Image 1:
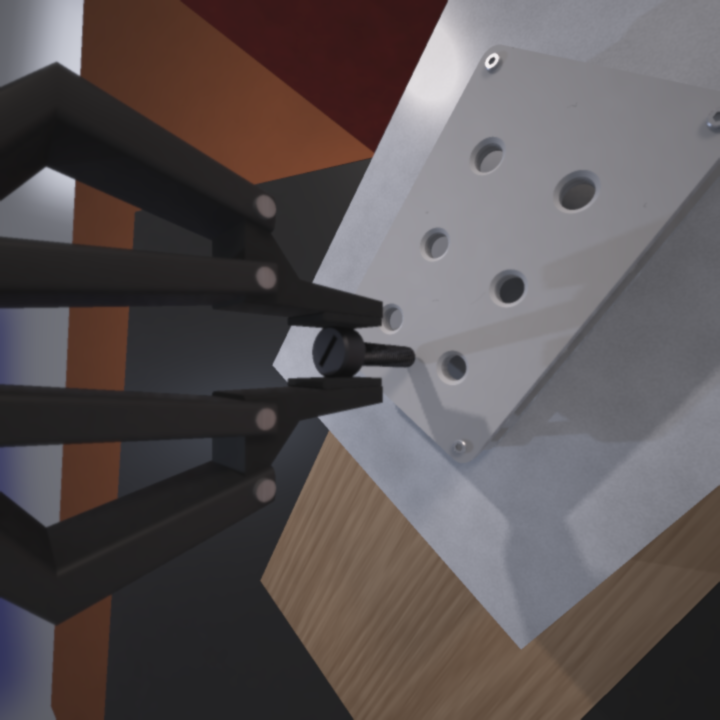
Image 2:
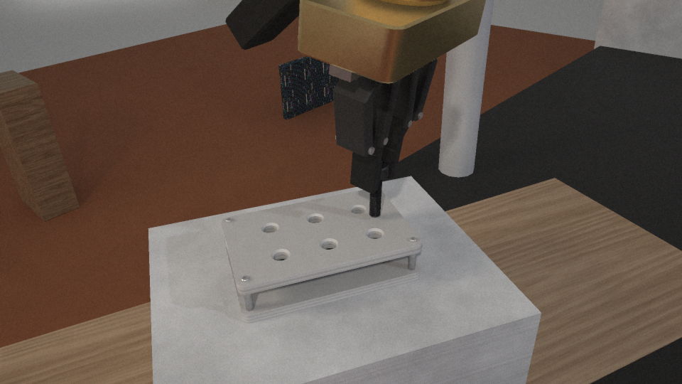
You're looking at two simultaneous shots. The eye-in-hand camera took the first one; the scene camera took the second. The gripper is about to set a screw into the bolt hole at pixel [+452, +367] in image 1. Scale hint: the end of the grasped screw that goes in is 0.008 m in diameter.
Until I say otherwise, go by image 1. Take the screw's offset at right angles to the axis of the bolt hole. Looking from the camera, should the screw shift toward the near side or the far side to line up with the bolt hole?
Near side

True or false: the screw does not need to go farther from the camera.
True

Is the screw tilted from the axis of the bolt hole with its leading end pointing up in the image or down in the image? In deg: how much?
Down, 1.9°

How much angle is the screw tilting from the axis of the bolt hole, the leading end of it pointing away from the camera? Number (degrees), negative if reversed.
-3.7

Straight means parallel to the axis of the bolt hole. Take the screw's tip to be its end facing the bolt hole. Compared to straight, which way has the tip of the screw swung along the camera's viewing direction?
Toward the camera

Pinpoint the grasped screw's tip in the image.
(407, 357)

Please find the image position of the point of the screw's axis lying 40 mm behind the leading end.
(329, 351)

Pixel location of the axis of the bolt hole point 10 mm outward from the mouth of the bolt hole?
(439, 368)

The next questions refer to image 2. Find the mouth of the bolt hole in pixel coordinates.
(358, 209)

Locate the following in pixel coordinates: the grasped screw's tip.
(374, 214)

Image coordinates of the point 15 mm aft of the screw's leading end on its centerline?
(375, 196)

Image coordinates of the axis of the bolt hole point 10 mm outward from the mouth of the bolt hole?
(357, 197)

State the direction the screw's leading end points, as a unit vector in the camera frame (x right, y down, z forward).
[0.00, 0.82, 0.57]

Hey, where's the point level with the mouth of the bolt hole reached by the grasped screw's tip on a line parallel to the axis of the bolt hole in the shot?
(374, 218)

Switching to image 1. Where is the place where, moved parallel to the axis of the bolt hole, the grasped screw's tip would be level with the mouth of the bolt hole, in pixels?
(411, 357)

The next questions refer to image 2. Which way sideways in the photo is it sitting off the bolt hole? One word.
right

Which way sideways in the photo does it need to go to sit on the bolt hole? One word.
left
